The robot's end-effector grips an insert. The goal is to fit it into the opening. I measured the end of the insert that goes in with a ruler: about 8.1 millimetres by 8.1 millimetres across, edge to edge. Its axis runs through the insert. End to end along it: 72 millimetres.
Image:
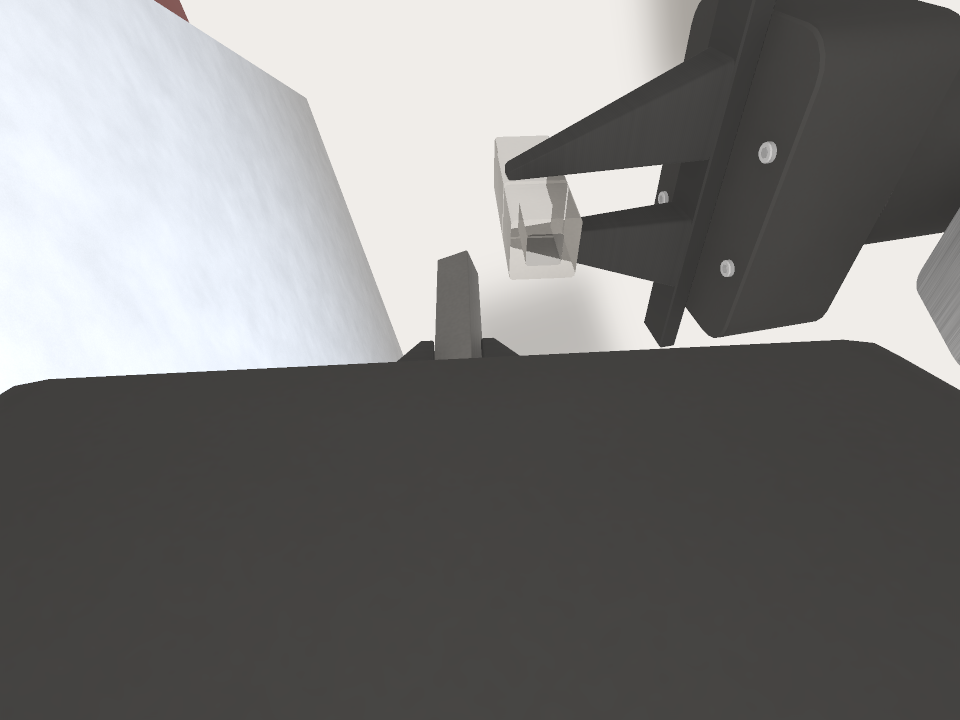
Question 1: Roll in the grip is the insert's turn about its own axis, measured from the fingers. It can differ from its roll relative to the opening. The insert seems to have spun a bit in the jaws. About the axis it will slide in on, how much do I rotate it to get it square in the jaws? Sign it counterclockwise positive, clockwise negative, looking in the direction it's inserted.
-19.9°
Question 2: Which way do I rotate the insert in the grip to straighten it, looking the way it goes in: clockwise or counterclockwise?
clockwise
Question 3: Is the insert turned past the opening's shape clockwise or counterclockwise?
counterclockwise
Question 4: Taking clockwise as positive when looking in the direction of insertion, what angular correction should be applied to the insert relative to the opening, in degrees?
19.9°
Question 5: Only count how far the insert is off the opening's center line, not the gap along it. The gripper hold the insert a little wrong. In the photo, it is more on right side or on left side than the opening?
Left side
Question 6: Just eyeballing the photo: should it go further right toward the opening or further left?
It should go further right.
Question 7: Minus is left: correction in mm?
22.2 mm
